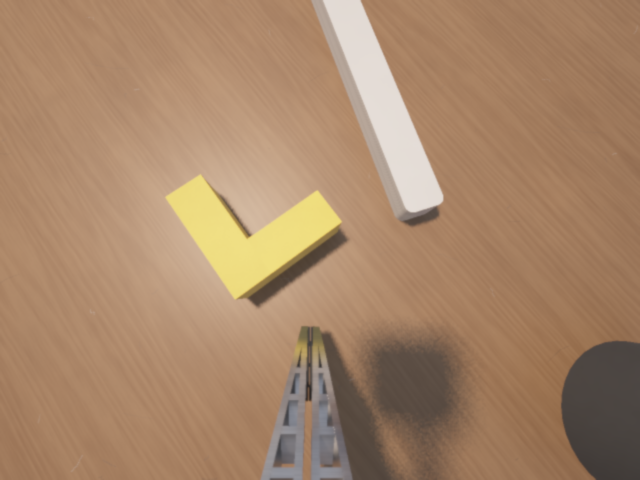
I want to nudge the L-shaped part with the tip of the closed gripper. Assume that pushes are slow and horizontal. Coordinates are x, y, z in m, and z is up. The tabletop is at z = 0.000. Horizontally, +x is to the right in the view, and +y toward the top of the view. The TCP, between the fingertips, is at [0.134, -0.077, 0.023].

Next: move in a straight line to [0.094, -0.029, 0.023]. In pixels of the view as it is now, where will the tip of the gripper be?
[239, 245]

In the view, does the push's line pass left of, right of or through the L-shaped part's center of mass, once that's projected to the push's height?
Left of it

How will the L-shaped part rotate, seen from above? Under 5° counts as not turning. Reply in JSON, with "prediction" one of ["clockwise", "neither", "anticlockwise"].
{"prediction": "clockwise"}
